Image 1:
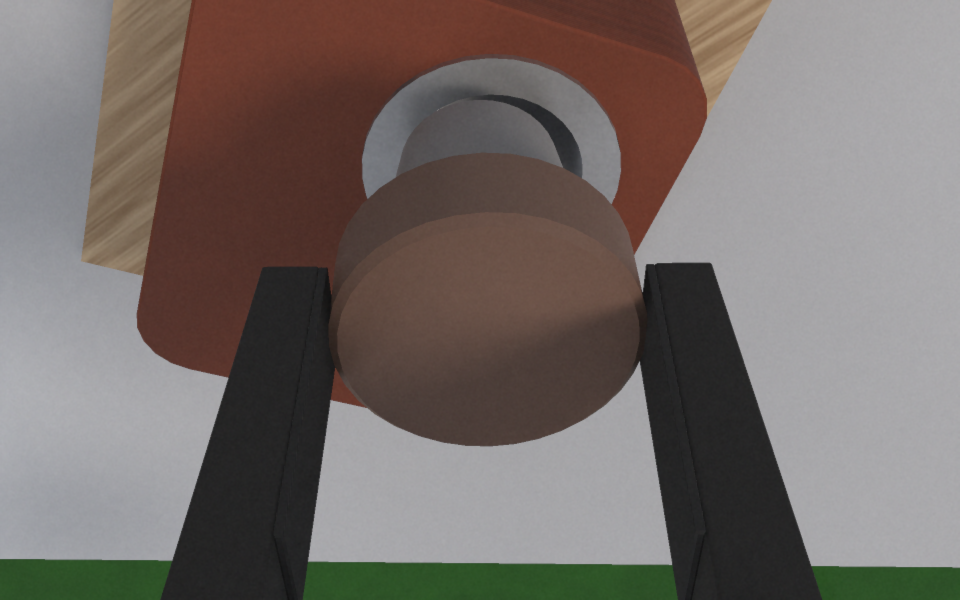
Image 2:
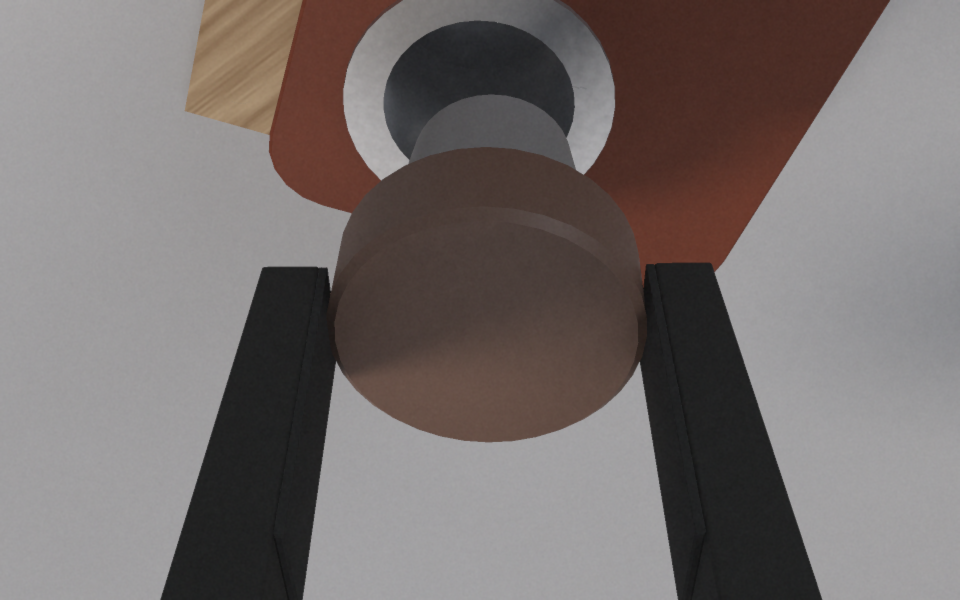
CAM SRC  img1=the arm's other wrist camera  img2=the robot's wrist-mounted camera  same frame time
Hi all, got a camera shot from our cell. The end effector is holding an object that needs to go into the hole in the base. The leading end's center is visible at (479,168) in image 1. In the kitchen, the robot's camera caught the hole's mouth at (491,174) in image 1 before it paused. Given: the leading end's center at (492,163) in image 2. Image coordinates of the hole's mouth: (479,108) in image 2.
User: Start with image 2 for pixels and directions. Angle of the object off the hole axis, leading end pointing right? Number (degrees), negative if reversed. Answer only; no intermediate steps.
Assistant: 1

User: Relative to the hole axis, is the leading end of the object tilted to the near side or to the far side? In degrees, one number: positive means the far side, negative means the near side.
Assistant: 0

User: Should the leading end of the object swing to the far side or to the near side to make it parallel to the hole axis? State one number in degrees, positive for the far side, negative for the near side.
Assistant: 0

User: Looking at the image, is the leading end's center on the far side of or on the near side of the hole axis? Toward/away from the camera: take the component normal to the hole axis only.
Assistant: Far side

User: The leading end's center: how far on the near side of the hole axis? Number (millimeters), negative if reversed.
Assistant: -4.8
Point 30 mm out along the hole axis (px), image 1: (496,321)
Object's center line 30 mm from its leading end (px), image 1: (487,323)
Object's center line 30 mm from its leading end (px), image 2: (486,318)
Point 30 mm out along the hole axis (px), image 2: (476,251)
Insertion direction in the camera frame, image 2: [0.01, -0.66, 0.75]
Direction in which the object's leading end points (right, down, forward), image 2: [0.03, -0.66, 0.75]
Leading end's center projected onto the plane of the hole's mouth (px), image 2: (492,139)
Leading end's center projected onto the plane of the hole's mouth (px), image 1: (478,144)
